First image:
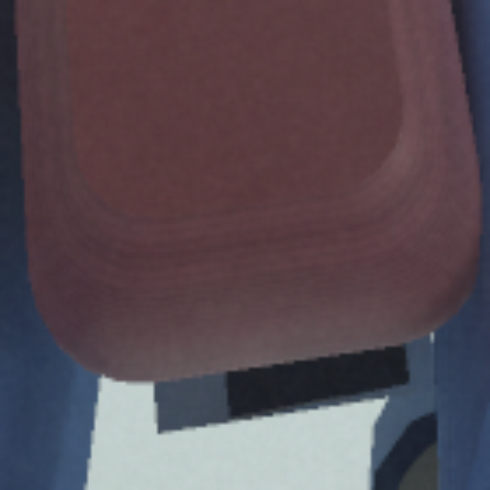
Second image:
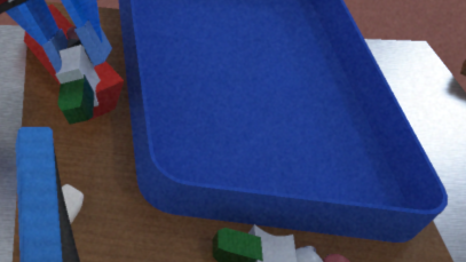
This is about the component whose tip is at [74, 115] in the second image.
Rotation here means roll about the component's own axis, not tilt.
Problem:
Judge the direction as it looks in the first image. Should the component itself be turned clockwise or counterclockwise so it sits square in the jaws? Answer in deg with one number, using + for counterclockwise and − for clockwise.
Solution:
-8
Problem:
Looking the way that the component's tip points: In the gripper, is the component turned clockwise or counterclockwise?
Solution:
counterclockwise
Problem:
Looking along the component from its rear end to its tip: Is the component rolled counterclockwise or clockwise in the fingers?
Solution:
counterclockwise
